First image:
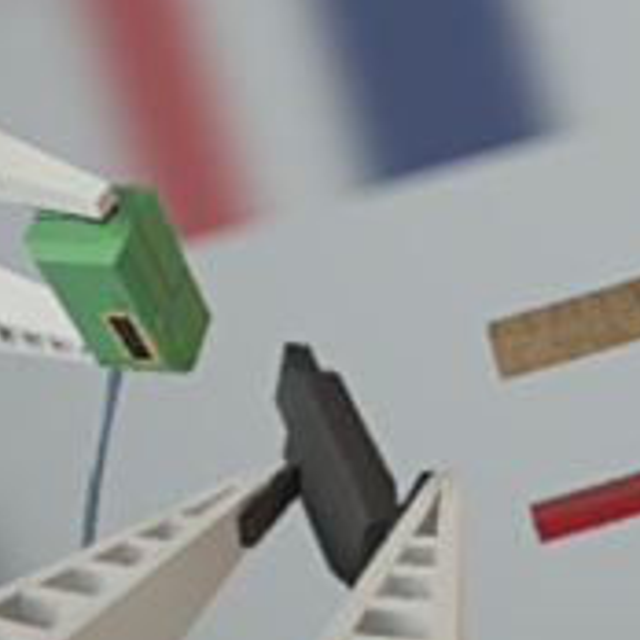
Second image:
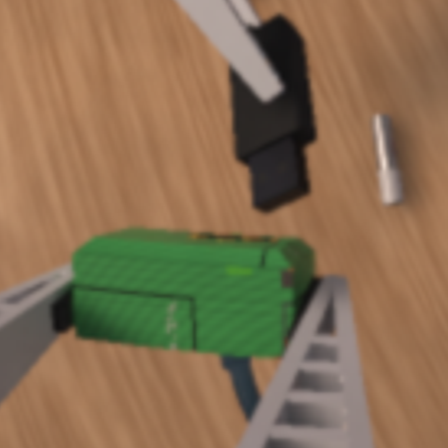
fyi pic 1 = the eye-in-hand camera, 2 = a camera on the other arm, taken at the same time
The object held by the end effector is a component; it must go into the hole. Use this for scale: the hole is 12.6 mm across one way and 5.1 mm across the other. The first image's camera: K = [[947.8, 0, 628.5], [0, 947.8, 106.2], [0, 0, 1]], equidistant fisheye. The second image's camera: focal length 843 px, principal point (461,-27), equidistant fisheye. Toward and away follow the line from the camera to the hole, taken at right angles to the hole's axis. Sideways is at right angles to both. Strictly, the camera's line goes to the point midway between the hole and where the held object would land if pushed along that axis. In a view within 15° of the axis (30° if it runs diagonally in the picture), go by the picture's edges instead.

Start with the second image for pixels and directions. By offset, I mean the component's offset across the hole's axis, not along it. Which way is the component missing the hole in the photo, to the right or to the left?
It's missing it to the right.

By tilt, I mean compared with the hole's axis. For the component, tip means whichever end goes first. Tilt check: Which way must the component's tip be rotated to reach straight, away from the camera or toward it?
The tip must be rotated 33° away from the camera.

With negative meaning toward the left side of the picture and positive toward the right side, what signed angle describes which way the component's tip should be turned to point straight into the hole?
-5°

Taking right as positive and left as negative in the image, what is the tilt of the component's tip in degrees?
5°

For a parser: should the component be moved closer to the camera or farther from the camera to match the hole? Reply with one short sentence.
It should be moved closer to the camera.

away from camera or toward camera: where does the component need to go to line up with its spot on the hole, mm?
toward camera, 30.8 mm

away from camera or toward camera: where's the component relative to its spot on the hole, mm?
away from camera, 30.8 mm
